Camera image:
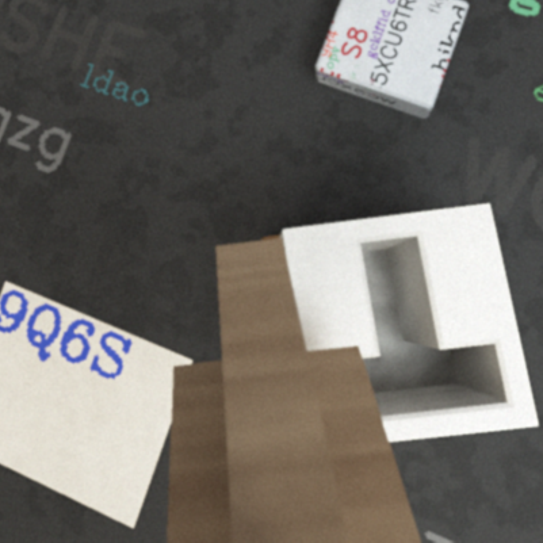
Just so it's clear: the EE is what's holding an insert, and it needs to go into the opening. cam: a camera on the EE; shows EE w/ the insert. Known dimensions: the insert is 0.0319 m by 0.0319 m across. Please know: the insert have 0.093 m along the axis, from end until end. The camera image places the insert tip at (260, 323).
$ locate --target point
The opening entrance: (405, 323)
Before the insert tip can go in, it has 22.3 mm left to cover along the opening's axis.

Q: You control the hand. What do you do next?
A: Tilt the insert's rear end 3 degrees left and 30 degrees up in the image, pivoting on its tip. Shift the insert 27.7 mm right. Then slide it straight in.

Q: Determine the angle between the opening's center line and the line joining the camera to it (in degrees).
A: 9 degrees

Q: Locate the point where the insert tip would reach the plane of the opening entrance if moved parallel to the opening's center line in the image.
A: (259, 321)

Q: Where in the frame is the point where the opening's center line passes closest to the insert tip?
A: (426, 325)
